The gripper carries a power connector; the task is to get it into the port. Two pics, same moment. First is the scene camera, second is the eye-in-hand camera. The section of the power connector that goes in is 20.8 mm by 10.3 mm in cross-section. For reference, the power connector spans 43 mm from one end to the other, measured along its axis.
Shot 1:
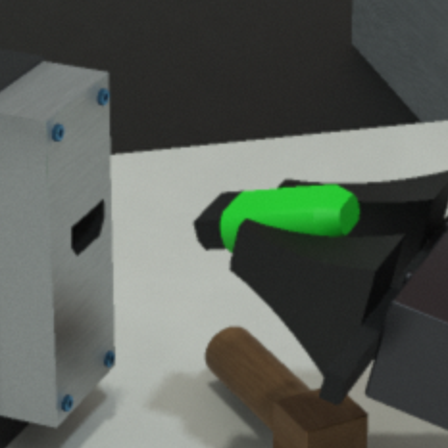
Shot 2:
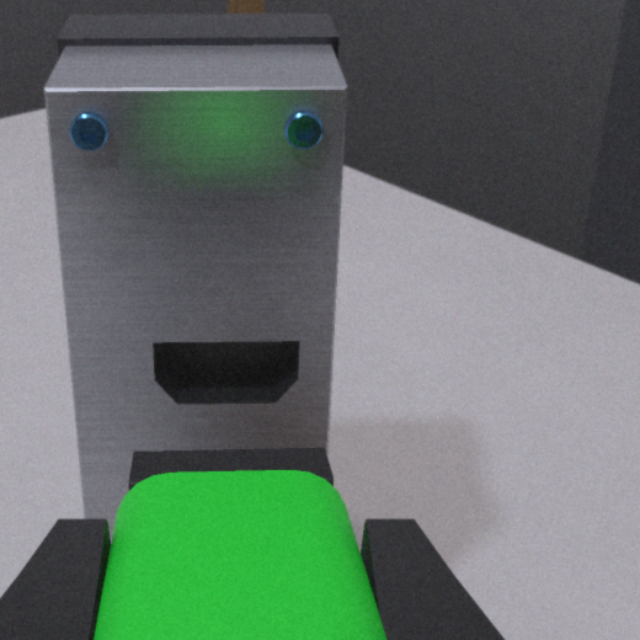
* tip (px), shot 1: (210, 223)
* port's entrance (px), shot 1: (88, 229)
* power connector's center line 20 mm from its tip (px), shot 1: (275, 219)
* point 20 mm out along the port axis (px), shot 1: (151, 241)
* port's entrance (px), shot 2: (226, 373)
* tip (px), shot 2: (229, 492)
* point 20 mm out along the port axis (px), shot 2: (227, 456)
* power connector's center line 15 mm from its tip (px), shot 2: (233, 560)
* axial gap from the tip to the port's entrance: 38.6 mm
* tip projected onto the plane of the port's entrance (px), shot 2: (226, 318)
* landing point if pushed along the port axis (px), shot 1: (87, 200)

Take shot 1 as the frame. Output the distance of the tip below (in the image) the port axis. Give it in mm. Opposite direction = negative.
-8.3

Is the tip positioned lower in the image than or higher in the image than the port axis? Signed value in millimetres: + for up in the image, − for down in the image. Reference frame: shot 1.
+8.3

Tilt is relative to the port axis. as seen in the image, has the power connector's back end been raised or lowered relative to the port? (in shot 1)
it's been raised.

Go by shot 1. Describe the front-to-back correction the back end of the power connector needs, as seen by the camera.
Leaning away from the camera

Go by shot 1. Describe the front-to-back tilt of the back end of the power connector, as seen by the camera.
Leaning toward the camera

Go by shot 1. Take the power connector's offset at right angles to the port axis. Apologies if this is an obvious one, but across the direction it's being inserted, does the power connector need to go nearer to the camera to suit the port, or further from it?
further
